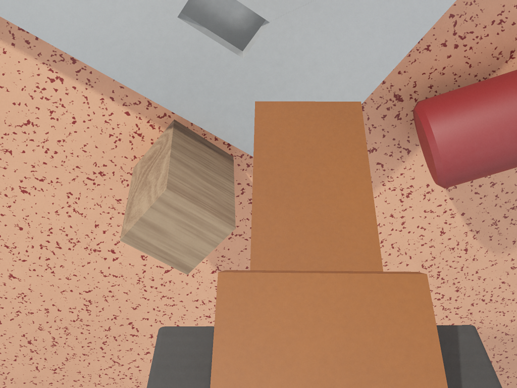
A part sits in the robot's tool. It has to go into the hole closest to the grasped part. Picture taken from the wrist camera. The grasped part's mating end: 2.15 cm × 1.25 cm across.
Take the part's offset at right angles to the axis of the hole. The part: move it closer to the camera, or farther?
Closer

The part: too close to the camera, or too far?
Too far

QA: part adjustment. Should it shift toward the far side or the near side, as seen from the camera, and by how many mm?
Near side, 2 mm

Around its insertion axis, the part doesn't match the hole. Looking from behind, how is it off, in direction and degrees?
Counter-clockwise by 36°

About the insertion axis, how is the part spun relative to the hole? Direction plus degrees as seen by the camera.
CCW 36°

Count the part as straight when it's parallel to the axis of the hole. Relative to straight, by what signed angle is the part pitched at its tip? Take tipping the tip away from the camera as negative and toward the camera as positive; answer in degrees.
+12°

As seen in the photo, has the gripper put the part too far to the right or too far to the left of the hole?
It has put it too far to the right.

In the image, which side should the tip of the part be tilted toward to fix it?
Left
